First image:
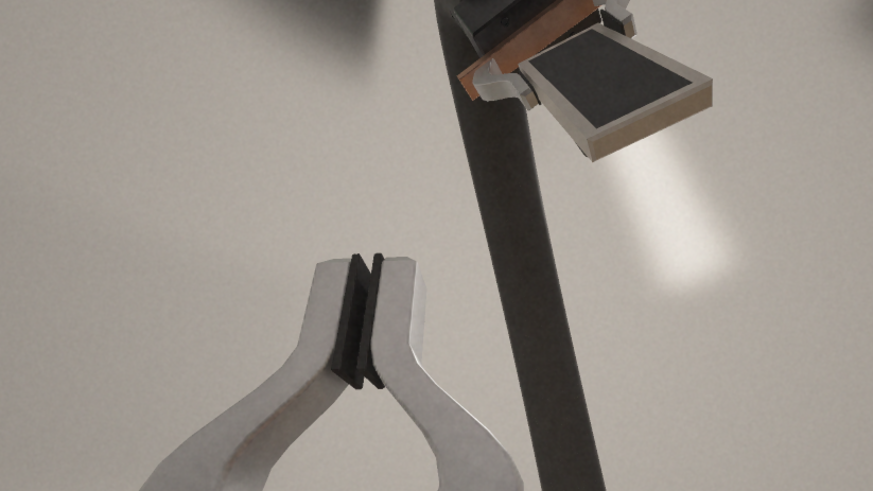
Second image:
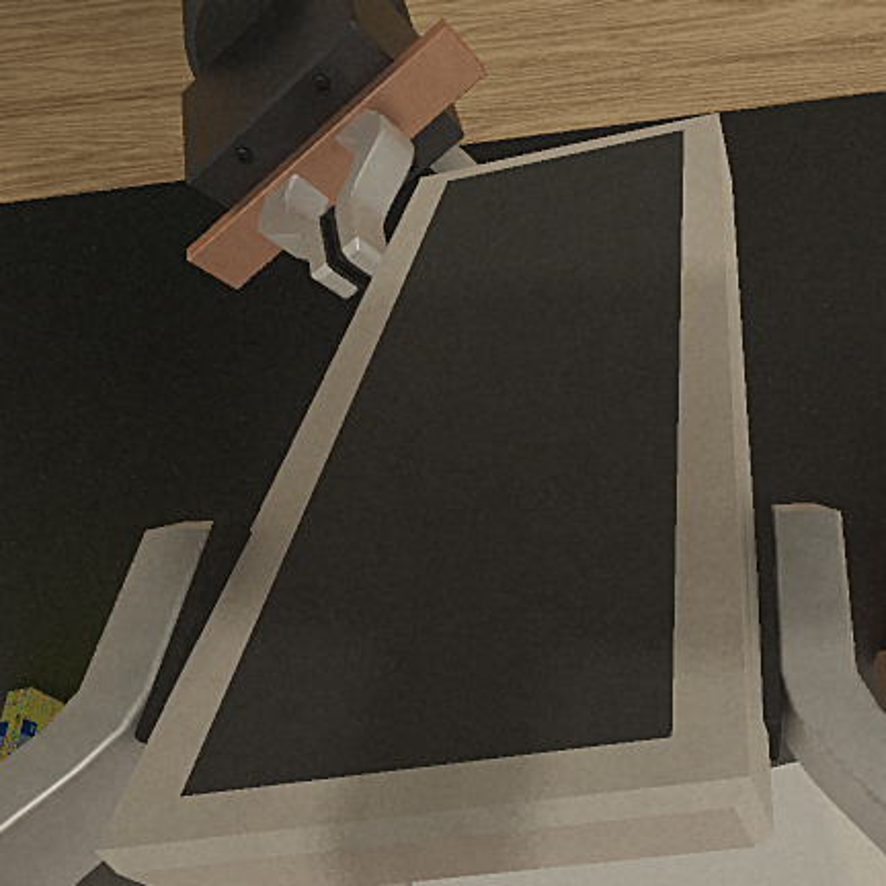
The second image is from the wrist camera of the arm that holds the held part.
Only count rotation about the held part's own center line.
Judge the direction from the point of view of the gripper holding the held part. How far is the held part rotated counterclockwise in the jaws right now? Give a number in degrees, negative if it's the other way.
9

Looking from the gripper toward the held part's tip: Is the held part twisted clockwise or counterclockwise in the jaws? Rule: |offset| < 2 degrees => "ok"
Counterclockwise
